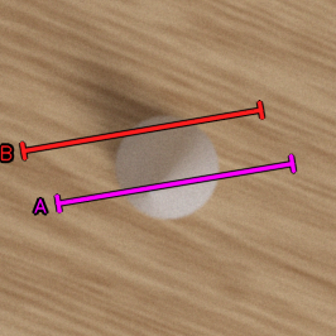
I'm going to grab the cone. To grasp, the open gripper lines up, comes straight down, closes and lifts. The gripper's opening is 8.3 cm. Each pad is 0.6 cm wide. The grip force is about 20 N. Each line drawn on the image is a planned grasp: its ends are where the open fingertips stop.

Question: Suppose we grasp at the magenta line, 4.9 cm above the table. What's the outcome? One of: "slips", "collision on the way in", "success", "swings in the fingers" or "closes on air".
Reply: success
